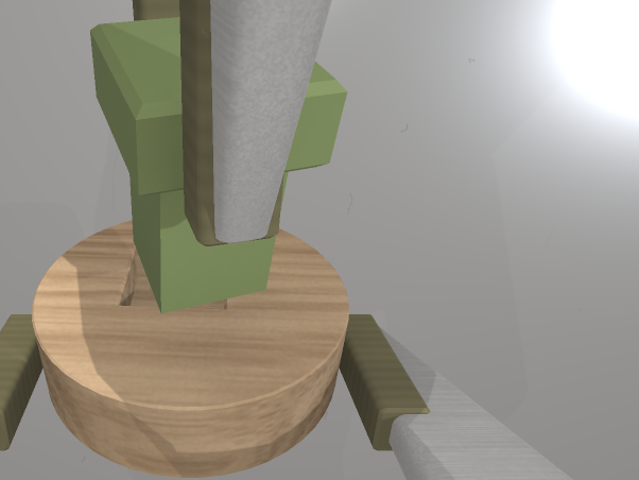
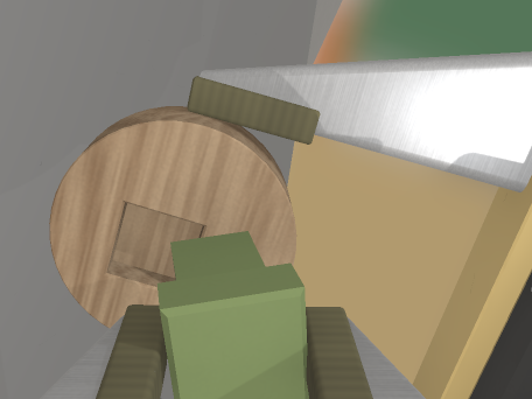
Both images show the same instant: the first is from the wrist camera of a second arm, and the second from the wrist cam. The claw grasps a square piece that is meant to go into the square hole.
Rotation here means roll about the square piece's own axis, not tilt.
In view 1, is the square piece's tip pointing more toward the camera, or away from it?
away
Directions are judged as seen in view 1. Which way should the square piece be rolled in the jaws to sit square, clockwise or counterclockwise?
clockwise
